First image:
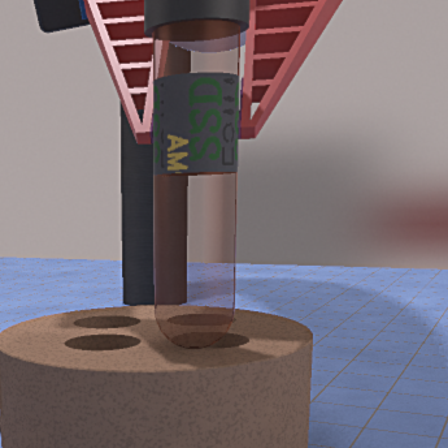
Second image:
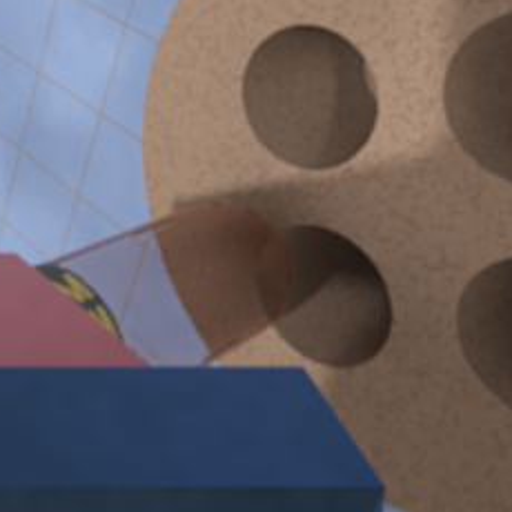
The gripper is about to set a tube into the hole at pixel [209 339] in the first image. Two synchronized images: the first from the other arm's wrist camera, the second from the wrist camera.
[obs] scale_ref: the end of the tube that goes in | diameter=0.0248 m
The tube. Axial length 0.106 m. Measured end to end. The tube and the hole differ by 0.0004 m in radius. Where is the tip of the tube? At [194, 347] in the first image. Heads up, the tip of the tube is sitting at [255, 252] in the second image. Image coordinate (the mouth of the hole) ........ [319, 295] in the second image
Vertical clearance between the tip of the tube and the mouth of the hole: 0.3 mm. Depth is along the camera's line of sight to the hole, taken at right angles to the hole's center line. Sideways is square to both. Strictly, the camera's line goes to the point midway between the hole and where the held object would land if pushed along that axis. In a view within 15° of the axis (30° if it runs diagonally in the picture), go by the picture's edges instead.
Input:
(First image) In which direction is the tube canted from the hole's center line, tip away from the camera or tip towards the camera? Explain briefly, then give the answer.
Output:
If it were straight, the tube would be seen about 77° from end-on
It's seen about 79° from end-on
Its tail end leans 79 - 77 = 2° away from the camera, so its tip points towards the camera
=> Towards

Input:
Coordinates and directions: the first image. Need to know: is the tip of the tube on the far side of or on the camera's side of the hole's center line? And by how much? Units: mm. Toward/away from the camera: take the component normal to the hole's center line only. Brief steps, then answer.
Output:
The first image: tip at [194, 347], hole at [209, 339]
The second image: tip at [255, 252], hole at [319, 295]
Let g be the gap along the axis, d the offset away from the first image's camera, and s the offset to the right in the first image
s ≈ -4.9 mm
In the first image it looks -2.5 mm out along the axis: 0.98 g + 0.21 d = -2.5
In the second image it looks 5.5 mm out along the axis: 0.58 g - 0.63 d + 0.52 s = 5.5
Solving: g = 0.2 mm, d = -12.6 mm
=> Camera's side, 12.6 mm
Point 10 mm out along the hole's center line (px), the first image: [210, 309]
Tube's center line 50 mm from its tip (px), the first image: [195, 182]
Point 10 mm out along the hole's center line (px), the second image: [289, 312]
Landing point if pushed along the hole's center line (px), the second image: [256, 252]
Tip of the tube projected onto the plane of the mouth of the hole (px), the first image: [194, 348]

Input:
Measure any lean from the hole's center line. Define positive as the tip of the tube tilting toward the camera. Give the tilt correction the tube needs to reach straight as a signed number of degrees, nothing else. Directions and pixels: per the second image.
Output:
2

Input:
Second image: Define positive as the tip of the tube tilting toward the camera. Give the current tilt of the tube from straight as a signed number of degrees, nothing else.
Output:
-2
